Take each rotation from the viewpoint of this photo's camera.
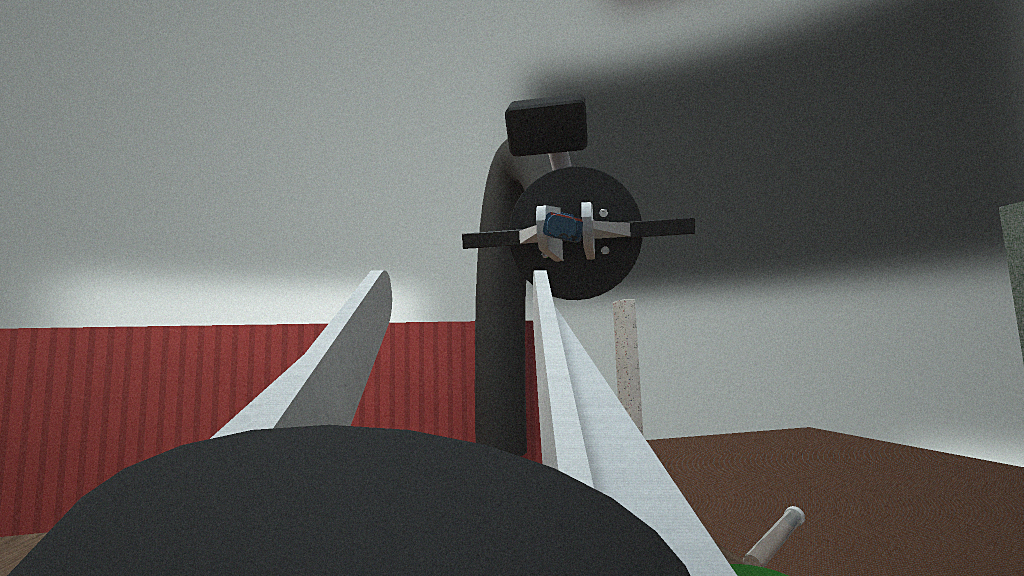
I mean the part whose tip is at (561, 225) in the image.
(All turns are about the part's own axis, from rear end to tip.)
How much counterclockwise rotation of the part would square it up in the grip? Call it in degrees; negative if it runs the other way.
16
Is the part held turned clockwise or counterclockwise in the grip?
clockwise
